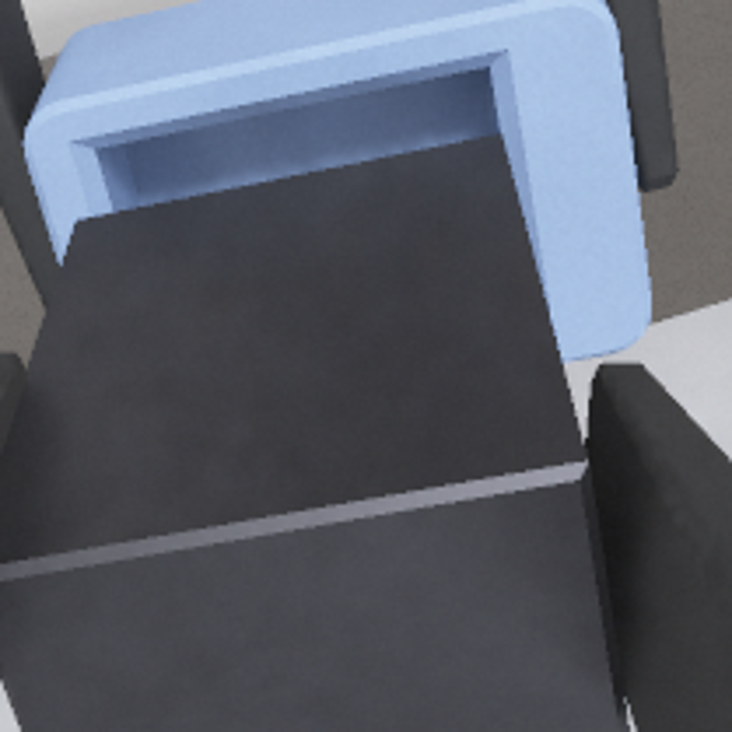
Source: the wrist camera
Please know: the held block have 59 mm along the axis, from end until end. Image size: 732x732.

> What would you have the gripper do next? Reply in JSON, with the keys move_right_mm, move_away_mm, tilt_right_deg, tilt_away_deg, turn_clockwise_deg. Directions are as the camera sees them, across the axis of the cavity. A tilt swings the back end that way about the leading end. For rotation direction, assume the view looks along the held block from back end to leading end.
{"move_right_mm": 0.1, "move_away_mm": 0.0, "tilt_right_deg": 0, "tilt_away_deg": 0, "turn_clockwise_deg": 0}
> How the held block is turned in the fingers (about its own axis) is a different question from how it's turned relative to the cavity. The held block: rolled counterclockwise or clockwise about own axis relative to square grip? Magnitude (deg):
13° counterclockwise
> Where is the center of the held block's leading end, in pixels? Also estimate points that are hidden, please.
(315, 302)
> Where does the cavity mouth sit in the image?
(317, 239)
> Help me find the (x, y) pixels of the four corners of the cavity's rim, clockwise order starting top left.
(92, 156), (491, 72), (532, 318), (161, 388)
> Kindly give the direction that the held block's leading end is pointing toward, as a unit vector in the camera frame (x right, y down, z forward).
[0.03, -0.50, 0.86]
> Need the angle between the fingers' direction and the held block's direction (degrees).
8
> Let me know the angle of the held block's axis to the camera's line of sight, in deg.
26
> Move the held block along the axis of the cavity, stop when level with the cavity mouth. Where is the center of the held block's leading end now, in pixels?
(316, 239)
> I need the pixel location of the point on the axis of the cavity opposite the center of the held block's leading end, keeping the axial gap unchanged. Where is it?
(316, 302)
